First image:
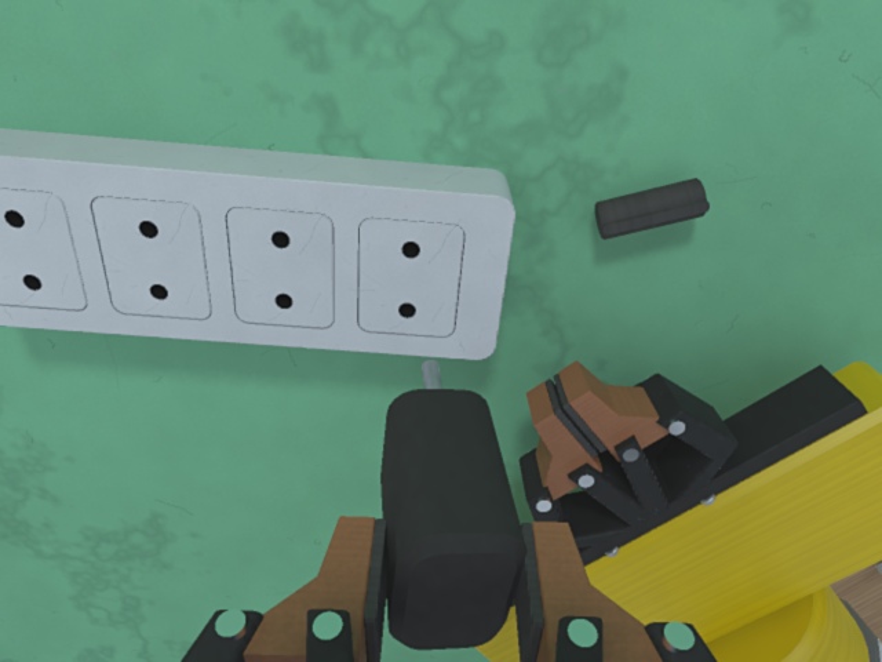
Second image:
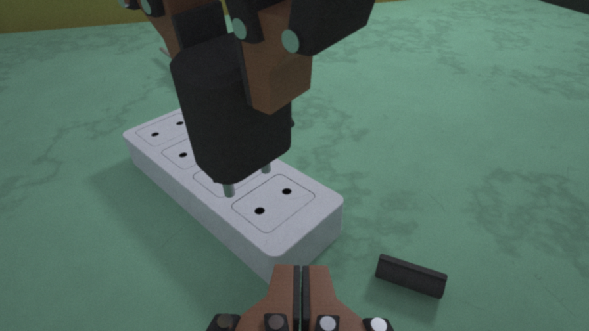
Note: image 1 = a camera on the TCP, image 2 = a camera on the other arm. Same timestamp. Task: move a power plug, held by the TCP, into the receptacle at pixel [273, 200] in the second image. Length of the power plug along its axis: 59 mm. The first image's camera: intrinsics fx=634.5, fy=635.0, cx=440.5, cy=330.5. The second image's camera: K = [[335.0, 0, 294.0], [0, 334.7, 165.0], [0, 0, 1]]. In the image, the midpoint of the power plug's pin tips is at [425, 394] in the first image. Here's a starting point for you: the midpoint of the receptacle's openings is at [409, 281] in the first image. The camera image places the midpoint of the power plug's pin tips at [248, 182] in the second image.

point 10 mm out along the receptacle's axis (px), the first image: [407, 297]
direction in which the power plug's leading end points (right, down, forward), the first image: [-0.12, -0.57, 0.81]
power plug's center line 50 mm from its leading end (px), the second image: [235, 76]
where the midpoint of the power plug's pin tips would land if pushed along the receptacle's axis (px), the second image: [255, 227]
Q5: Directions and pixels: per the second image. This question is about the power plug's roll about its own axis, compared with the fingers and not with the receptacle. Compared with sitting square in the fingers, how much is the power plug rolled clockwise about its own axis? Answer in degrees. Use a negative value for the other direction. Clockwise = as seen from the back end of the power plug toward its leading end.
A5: 5
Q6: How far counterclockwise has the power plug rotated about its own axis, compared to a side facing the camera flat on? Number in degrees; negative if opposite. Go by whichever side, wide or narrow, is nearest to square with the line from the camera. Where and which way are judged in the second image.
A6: 33
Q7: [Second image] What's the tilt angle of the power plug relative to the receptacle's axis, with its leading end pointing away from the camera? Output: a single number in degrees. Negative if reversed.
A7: 8
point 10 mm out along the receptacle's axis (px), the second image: [272, 186]
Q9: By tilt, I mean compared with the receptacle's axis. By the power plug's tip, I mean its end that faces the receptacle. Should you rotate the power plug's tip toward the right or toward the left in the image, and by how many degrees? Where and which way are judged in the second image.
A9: Toward the right, 2°
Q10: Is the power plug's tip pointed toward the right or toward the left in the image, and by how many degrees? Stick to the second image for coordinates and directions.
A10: Toward the left, 2°
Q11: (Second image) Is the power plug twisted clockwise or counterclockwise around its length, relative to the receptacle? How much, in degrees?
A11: clockwise, 2°
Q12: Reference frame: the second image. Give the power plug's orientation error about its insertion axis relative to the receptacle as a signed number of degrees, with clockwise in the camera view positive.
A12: 2°
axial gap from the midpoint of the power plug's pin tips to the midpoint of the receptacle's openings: 28.1 mm
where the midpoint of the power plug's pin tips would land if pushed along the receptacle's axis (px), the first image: [428, 337]
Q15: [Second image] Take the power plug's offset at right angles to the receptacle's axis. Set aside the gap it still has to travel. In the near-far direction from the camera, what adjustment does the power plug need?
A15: Move it farther from the camera.
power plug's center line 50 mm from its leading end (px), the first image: [450, 563]
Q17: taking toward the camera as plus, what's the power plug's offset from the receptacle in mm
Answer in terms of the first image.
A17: -18.0 mm
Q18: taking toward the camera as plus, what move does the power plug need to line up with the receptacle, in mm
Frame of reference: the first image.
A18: +18.0 mm
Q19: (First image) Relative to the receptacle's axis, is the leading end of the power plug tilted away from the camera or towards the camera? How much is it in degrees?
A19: towards, 4°
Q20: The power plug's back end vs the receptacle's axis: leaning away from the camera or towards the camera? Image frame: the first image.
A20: away
